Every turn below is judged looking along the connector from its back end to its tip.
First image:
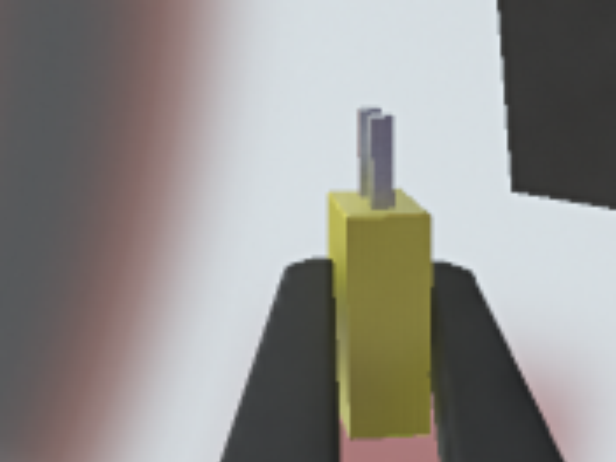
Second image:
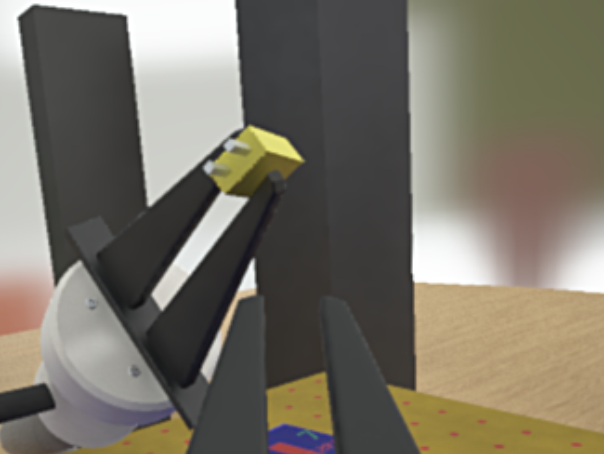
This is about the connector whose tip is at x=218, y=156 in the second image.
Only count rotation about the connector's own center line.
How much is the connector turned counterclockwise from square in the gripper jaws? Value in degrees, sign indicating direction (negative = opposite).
-4
